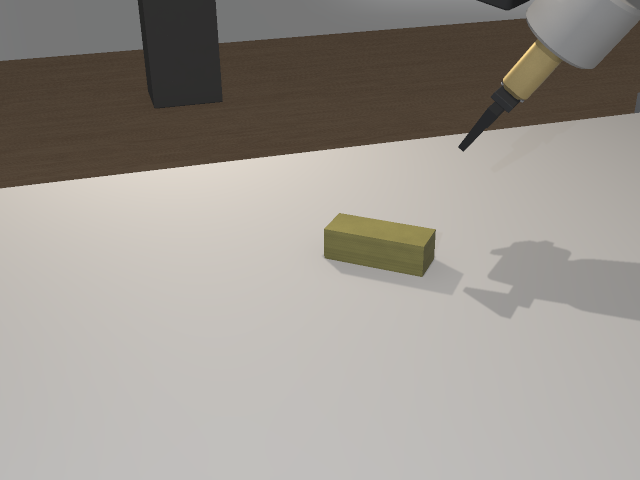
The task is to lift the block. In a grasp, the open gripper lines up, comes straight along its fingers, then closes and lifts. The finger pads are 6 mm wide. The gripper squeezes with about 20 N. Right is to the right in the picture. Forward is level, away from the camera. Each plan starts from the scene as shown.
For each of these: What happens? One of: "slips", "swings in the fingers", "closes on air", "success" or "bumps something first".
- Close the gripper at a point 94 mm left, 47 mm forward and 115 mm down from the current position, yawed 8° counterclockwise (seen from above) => success
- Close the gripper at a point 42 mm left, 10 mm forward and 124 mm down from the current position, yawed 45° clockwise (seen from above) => slips
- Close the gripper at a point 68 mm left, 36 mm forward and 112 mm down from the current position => success
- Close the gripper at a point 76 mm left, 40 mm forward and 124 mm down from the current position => success
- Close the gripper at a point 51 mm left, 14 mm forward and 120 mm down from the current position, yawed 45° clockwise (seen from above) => slips
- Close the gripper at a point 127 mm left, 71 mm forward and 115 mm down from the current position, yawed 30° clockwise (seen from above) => slips
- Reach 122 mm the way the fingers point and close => closes on air
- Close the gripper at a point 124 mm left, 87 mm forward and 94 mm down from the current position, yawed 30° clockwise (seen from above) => closes on air
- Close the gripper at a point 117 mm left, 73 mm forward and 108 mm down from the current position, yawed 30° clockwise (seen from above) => slips
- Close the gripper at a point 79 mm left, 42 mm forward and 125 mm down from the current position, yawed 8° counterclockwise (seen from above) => success
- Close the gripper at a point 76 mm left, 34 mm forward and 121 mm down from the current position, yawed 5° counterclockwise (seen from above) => success
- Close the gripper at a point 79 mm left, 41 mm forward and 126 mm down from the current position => success
